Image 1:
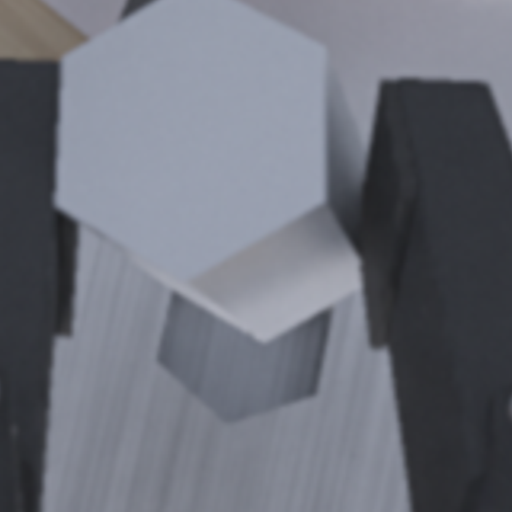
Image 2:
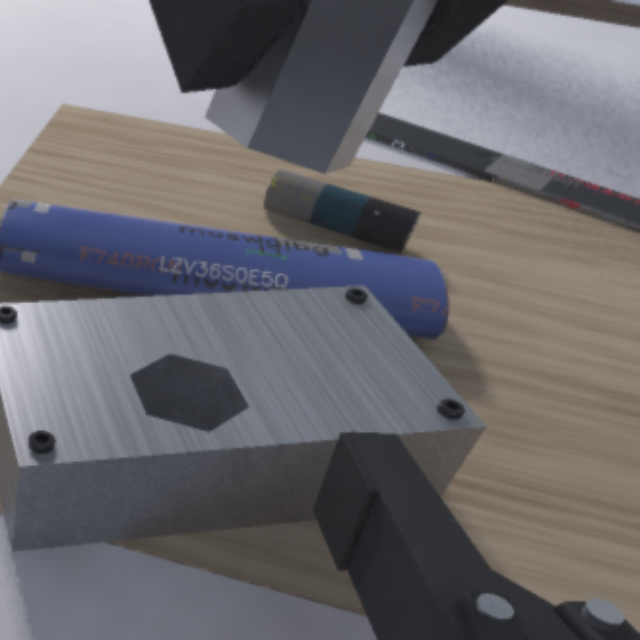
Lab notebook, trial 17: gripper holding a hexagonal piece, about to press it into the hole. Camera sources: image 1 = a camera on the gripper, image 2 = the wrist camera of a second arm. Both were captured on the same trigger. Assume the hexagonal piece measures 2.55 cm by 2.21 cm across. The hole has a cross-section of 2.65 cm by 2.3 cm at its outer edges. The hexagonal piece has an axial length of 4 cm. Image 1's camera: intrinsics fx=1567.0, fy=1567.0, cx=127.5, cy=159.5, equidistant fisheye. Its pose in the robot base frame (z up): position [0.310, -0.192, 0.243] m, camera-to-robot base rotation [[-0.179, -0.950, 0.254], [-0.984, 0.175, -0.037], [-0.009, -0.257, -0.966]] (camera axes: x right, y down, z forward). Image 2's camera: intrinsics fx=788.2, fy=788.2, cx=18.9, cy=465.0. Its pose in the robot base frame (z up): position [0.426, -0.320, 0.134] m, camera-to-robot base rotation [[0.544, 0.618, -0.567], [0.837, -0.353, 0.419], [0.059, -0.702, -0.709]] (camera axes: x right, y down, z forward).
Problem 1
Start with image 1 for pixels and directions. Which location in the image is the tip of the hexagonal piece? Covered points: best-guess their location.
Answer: (266, 222)

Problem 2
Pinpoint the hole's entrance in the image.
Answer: (246, 332)

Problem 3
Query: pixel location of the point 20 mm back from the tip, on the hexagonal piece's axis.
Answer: (233, 180)

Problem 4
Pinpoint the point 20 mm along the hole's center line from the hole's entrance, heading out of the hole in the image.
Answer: (256, 309)

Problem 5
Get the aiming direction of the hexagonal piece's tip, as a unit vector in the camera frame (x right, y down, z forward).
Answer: [0.24, 0.23, 0.94]

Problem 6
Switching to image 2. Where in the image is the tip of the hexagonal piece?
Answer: (277, 142)

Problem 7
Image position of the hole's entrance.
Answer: (188, 390)

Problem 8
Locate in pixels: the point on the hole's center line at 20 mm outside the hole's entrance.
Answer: (209, 313)

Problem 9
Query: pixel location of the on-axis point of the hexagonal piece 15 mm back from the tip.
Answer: (322, 44)

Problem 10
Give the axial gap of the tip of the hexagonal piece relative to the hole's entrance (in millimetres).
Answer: 55.5

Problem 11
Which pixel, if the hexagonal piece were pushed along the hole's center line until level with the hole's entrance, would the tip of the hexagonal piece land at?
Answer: (202, 399)

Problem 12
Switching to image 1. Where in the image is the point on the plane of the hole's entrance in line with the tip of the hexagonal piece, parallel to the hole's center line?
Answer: (236, 308)

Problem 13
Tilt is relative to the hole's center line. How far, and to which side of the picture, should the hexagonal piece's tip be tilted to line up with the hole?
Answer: 13.4° to the left

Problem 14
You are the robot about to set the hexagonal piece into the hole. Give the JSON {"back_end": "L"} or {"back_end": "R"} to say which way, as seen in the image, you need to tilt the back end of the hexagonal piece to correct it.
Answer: {"back_end": "R"}

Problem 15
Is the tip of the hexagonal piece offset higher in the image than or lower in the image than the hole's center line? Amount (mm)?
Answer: 3.4 mm higher

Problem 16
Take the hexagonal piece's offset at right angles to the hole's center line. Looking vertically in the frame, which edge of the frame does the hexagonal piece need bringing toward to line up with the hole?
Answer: The bottom edge

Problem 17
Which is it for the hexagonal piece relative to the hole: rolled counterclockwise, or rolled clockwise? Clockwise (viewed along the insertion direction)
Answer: Counterclockwise
